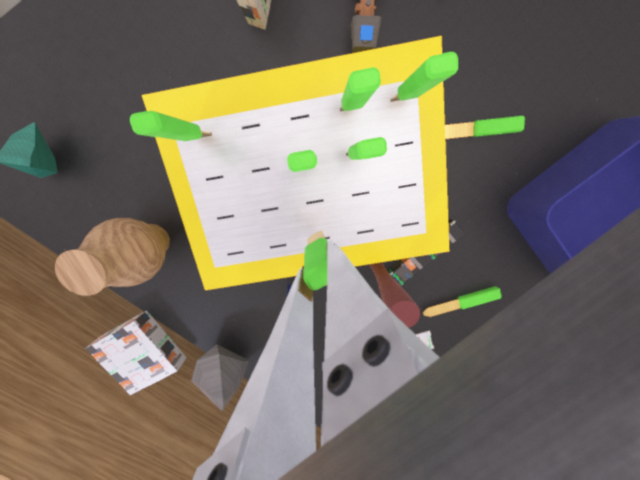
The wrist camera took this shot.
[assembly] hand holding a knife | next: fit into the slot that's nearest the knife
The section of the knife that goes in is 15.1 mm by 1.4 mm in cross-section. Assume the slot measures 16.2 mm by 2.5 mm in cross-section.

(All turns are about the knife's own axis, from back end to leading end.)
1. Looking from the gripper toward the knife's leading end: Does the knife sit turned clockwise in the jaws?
yes
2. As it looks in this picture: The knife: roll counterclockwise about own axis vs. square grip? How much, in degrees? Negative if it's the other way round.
-15.4
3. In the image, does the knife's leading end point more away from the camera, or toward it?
away
